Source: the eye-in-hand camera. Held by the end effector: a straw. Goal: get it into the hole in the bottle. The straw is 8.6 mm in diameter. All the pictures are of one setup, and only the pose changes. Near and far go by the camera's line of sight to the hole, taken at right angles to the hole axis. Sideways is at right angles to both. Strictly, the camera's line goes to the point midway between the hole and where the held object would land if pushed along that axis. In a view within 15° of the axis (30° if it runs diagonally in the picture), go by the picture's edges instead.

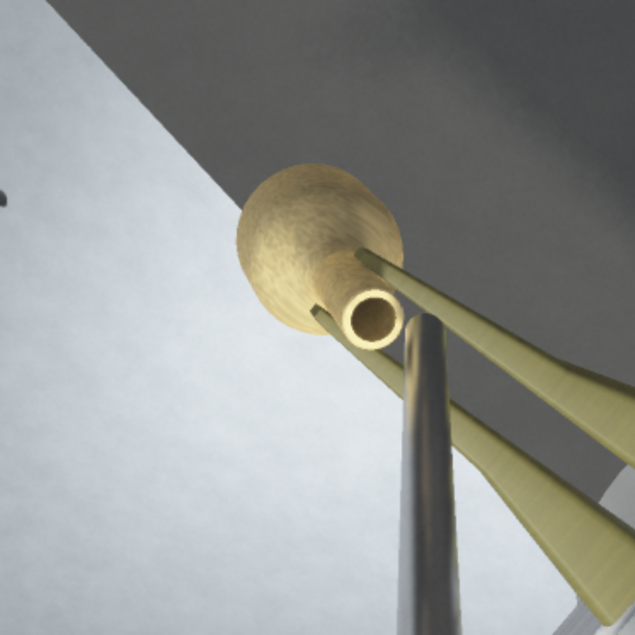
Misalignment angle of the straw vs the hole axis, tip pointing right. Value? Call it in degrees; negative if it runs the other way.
14

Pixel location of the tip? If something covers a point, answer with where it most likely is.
(425,332)

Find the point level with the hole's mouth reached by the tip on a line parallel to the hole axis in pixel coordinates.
(423,330)

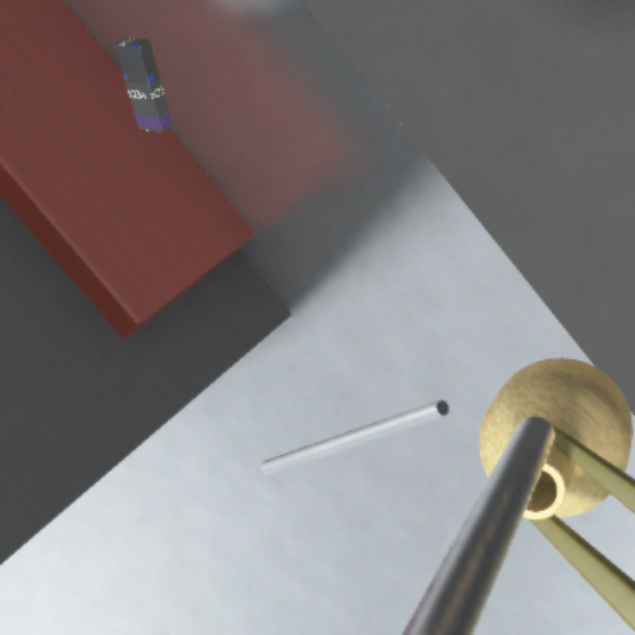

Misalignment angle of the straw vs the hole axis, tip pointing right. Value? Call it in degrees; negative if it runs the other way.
0

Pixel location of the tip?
(534,436)

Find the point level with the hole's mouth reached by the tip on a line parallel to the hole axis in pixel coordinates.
(536,432)

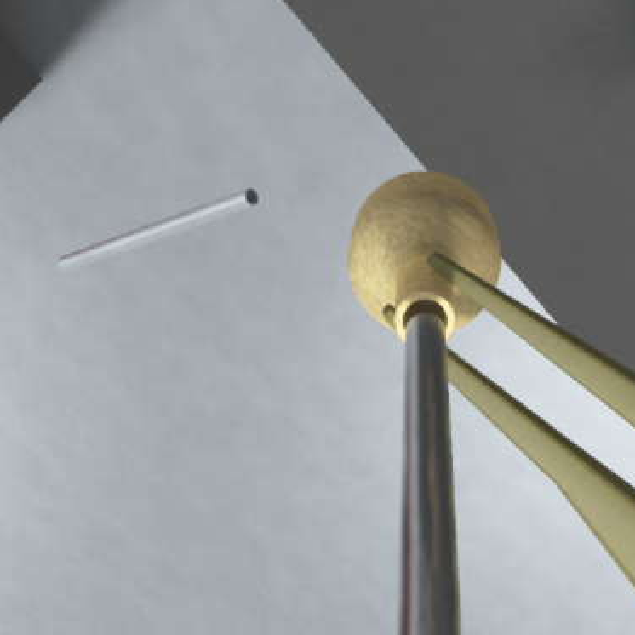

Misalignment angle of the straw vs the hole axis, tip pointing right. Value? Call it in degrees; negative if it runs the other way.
0

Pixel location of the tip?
(425,332)

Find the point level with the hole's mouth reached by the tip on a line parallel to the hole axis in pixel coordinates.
(425,321)

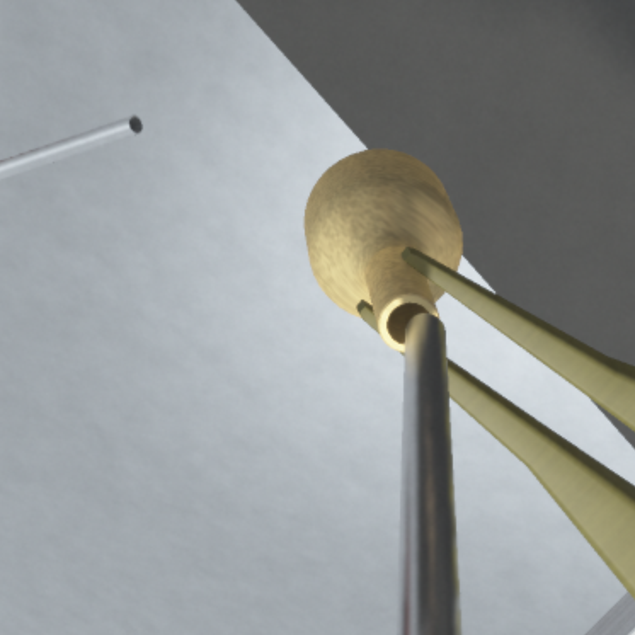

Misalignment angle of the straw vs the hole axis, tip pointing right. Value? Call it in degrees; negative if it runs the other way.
5

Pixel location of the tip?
(425,332)

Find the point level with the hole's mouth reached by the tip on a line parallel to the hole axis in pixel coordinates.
(422,323)

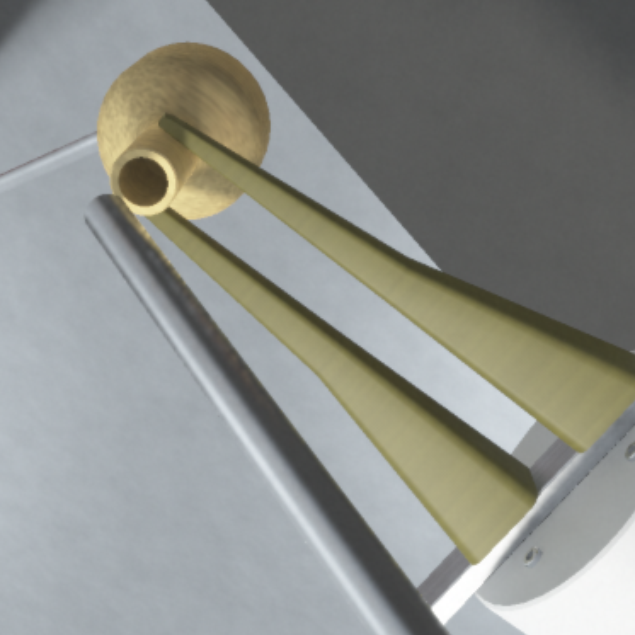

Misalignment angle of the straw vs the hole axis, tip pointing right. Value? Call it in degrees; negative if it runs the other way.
-26

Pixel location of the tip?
(106,214)

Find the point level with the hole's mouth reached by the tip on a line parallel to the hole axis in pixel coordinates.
(113,206)

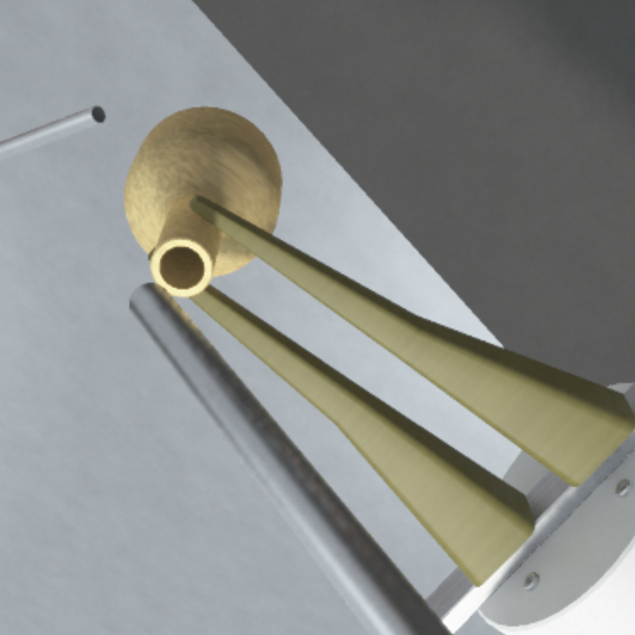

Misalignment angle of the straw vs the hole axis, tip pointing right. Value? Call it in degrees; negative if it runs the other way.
-20

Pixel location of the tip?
(149,303)

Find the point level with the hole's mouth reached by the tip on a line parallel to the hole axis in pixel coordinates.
(161,268)

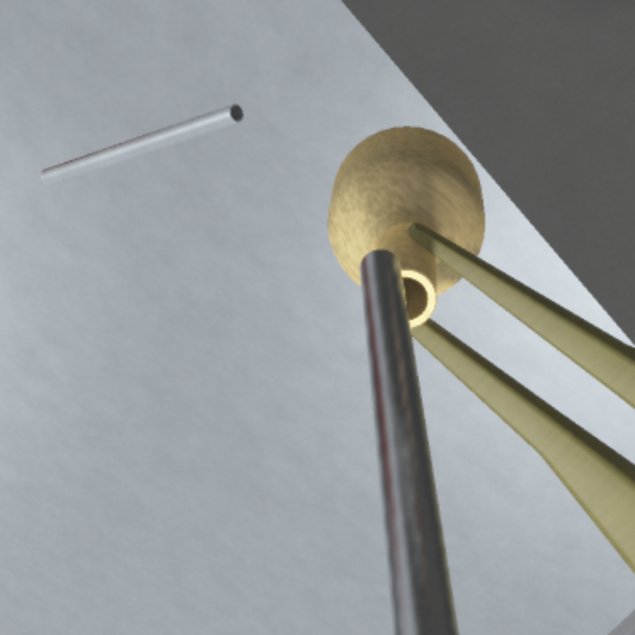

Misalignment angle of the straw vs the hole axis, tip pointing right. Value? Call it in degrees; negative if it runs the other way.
-4

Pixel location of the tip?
(380,268)

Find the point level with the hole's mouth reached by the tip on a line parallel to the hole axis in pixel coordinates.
(380,266)

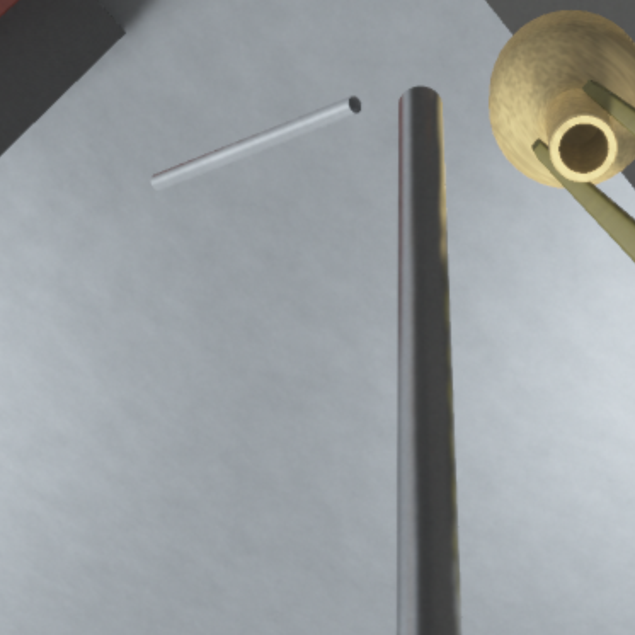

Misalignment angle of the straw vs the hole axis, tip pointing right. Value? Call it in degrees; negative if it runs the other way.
-3

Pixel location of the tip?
(420,106)

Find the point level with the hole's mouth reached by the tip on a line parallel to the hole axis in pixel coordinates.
(421,103)
